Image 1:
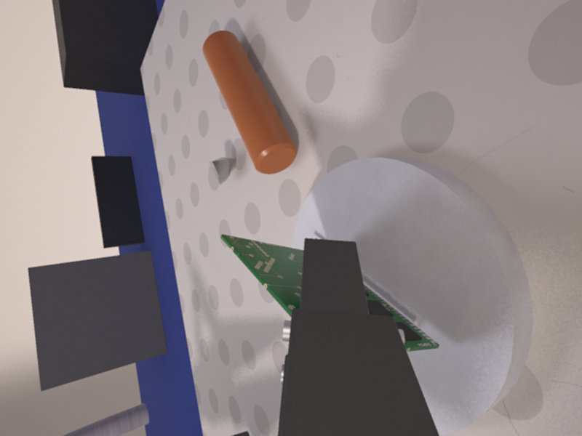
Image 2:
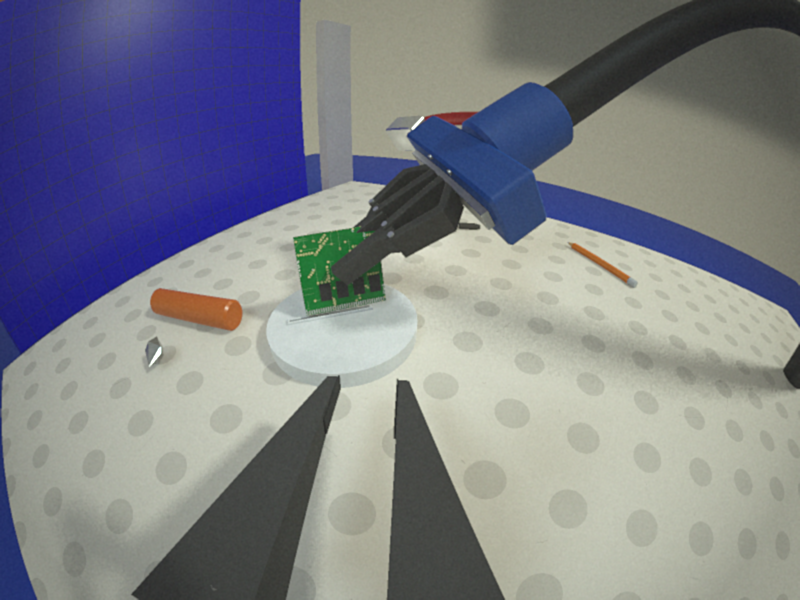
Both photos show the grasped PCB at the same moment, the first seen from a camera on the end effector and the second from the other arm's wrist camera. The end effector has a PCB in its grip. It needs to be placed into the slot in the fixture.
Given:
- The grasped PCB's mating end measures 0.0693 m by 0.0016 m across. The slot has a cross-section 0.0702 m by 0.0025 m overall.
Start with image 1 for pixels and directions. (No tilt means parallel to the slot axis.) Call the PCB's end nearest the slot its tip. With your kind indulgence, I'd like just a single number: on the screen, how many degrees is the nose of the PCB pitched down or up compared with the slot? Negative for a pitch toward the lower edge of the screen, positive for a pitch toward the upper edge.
-13°

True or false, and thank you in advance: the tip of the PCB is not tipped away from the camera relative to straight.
False

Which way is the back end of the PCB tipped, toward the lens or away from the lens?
Toward the lens

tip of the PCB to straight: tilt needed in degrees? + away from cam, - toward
-13°

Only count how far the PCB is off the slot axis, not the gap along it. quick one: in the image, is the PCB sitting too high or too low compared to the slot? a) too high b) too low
b

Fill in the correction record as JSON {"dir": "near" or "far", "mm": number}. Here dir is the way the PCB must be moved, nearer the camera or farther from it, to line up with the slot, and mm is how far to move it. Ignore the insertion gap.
{"dir": "far", "mm": 9.7}

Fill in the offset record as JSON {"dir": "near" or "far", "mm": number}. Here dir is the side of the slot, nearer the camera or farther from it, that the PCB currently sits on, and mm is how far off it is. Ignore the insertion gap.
{"dir": "near", "mm": 9.7}
